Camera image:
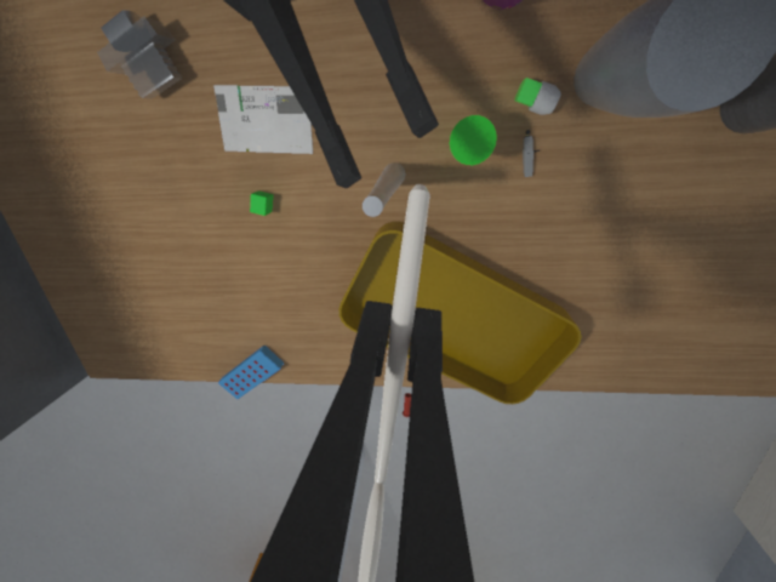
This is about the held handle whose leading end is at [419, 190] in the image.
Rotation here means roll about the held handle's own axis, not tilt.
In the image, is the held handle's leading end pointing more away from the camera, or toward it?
away
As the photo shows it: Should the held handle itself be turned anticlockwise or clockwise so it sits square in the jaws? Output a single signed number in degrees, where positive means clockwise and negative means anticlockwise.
-3
